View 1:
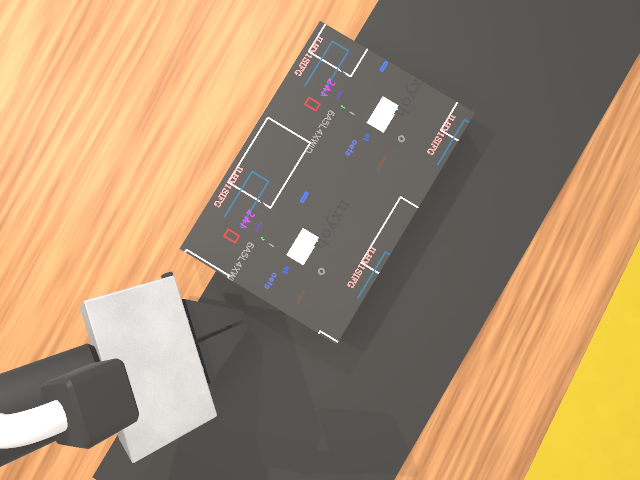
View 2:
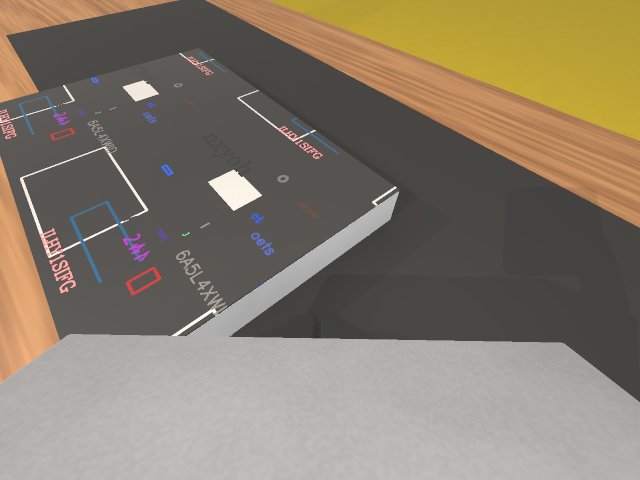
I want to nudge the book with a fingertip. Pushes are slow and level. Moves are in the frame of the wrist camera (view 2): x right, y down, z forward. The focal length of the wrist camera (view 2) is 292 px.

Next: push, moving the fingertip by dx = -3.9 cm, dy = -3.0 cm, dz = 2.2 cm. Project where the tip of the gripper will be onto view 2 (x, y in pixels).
(231, 246)

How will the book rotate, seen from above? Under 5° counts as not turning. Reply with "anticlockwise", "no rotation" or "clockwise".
no rotation

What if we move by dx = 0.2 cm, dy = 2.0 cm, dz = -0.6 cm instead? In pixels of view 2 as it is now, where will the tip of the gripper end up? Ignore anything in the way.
(321, 386)

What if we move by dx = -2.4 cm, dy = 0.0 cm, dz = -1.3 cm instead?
(245, 337)

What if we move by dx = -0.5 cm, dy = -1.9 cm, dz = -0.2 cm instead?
(302, 276)

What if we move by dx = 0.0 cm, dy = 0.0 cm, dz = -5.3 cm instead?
(314, 401)

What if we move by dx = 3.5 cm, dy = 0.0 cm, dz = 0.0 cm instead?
(407, 325)
